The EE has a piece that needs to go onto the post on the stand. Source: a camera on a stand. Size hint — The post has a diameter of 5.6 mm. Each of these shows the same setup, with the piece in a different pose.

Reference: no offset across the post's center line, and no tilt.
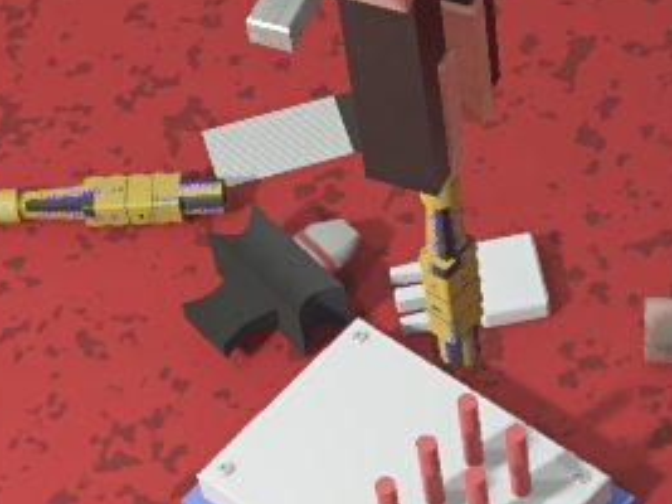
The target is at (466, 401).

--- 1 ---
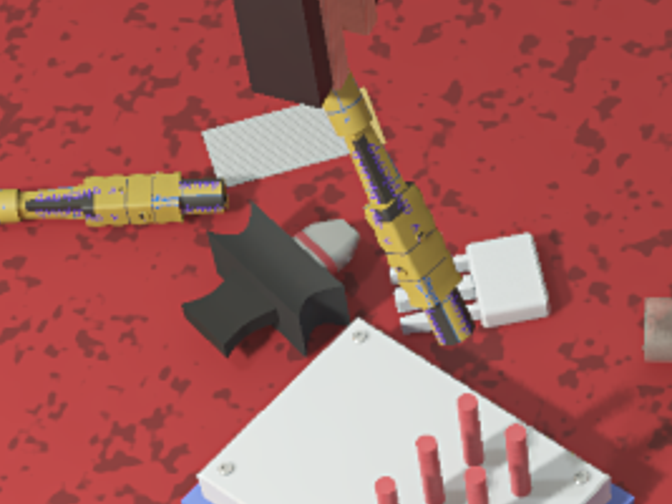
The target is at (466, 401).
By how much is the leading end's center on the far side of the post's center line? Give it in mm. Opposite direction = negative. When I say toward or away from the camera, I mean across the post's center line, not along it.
+0.1
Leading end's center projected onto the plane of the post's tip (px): (466, 401)

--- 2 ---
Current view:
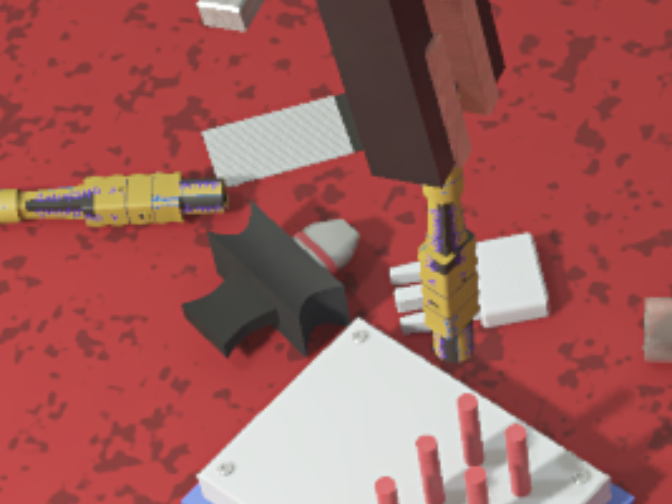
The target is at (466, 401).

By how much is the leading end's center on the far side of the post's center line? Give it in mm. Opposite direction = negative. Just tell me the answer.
-0.4
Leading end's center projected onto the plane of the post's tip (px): (461, 403)

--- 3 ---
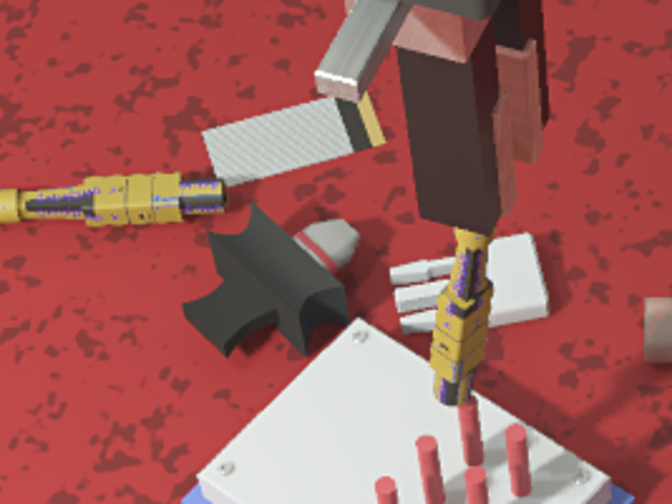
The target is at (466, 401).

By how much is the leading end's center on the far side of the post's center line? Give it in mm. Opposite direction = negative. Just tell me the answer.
+0.6
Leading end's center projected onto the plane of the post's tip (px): (453, 401)

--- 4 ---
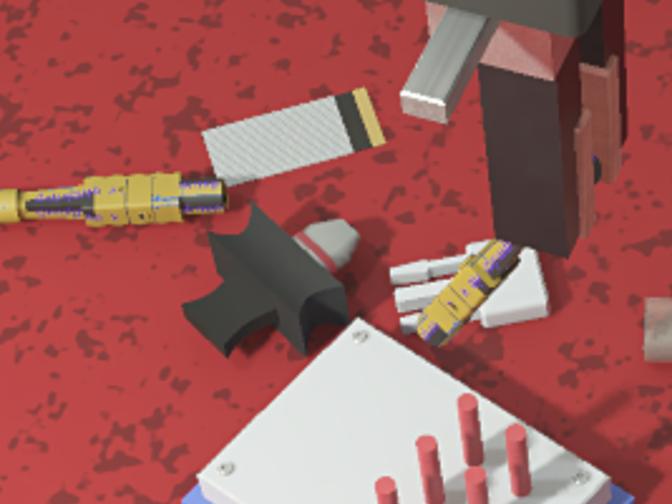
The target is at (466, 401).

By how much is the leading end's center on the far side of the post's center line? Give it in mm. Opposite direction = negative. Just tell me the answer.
+4.5
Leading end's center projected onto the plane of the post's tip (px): (443, 390)

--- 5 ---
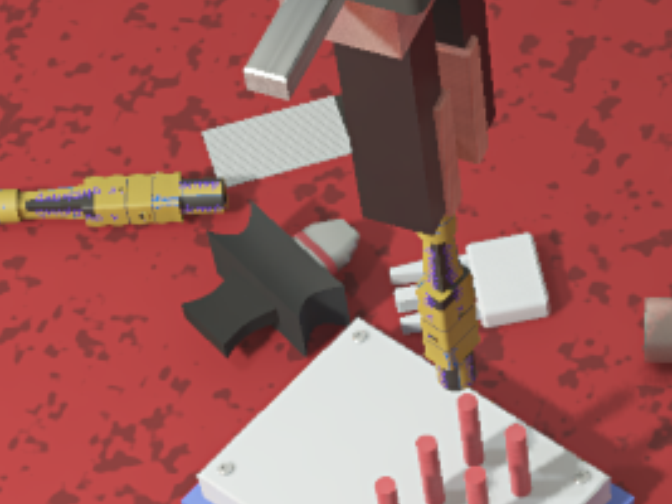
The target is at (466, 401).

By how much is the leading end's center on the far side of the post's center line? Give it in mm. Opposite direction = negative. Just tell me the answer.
-0.8
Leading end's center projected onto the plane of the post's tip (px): (460, 404)
